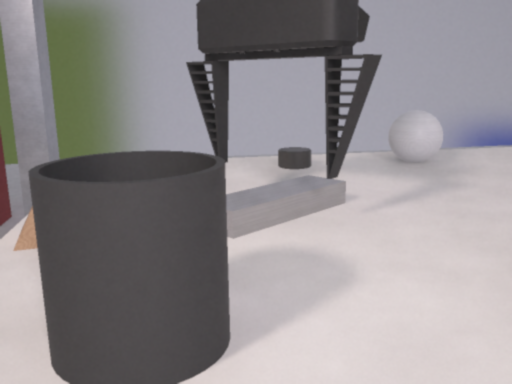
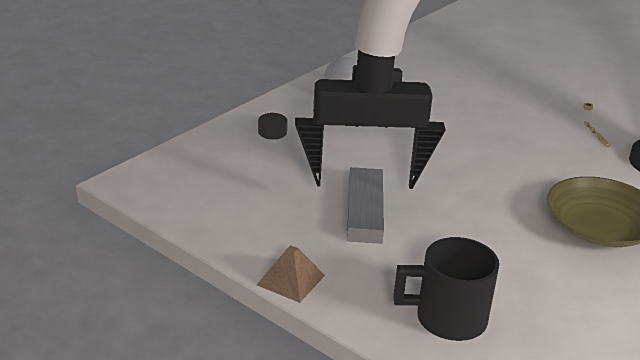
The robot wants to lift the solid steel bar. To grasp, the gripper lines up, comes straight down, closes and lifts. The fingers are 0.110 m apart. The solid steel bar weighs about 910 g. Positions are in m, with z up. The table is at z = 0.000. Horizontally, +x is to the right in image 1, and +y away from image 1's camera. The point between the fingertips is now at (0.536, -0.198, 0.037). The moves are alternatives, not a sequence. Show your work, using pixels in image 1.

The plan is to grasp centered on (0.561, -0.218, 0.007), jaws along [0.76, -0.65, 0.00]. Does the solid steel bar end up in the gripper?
Open fingertips: (252, 200) and (367, 223)
Their height above the table: 0.007 m
Way in: clear.
The fingers overlap it by 0.013 m from their tips.
Width at the pads: 0.042 m
Once gripped, the pads press on it head-on.
Weight: about 910 g
Center of mass: (276, 202), 0.002 m horizontally from the middle of where it's gripped
The pads can hold that.
Answer: Yes.

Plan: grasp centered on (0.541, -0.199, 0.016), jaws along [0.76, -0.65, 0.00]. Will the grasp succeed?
Open fingertips: (231, 186) and (336, 204)
Their height above the table: 0.016 m
Way in: clear.
The fingers overlap it by 0.004 m from their tips.
Width at the pads: 0.042 m
Once gripped, the pads press on it head-on.
Weight: about 910 g
Center of mass: (276, 202), 0.003 m horizontally from the middle of where it's gripped
The pads can hold that.
Answer: Yes.
